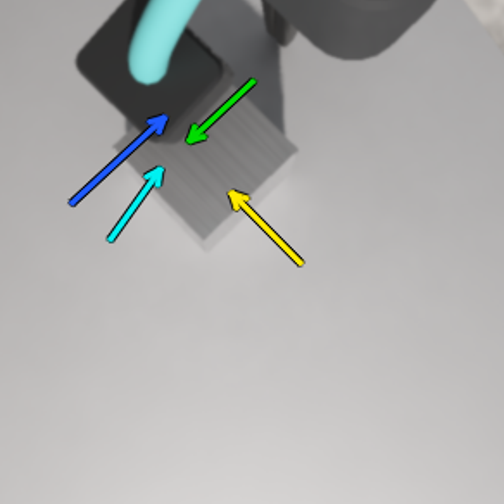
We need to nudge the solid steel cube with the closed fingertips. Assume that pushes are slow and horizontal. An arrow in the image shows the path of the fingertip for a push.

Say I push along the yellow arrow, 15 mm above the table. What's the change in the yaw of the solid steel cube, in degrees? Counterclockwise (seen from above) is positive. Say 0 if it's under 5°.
0
